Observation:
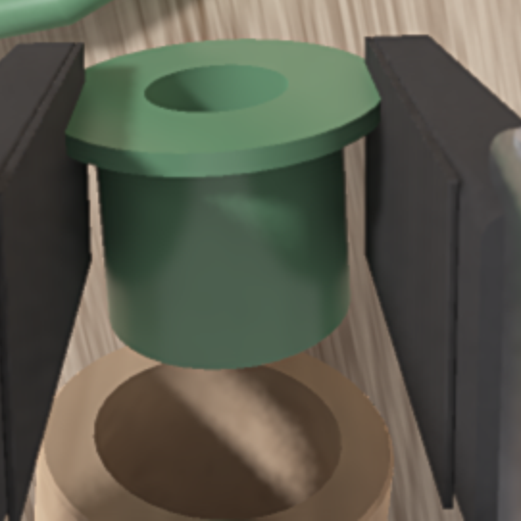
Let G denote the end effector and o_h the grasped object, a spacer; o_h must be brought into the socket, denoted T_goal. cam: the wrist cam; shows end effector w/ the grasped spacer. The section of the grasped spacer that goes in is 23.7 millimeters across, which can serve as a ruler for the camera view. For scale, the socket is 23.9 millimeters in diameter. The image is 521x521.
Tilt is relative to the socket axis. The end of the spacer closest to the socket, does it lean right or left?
It leans right.
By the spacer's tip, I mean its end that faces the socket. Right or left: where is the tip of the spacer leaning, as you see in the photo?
right
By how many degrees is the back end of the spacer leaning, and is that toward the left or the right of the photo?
8°, toward the left.
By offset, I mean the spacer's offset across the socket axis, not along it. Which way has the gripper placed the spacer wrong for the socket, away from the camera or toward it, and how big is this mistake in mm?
Away from the camera, 3.9 mm.
